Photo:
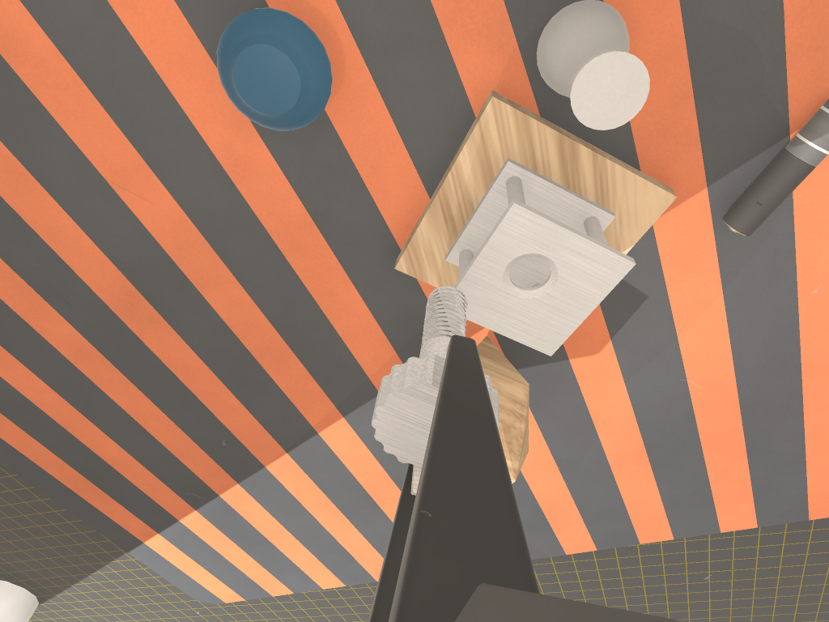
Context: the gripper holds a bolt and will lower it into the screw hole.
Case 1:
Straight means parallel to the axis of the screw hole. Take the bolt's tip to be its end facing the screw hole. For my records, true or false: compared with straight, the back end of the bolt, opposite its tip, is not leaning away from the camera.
True
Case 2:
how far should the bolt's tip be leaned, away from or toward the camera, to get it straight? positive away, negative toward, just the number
-2°
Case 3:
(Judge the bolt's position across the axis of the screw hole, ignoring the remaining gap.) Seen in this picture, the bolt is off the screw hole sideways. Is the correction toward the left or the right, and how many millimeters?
Toward the right, 24.8 mm
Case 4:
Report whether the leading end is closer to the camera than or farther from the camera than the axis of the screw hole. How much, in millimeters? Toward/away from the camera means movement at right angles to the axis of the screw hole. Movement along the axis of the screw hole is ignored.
2.1 mm farther
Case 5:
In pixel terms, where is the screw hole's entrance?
[530, 276]
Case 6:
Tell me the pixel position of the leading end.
[447, 301]
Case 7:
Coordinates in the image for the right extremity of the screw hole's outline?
[551, 275]
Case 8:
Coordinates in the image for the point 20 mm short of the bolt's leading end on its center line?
[443, 345]
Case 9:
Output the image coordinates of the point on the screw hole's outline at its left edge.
[509, 277]
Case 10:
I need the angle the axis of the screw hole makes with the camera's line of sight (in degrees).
35
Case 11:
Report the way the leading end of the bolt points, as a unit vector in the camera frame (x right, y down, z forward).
[0.10, -0.60, 0.79]
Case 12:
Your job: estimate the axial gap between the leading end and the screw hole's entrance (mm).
7.4
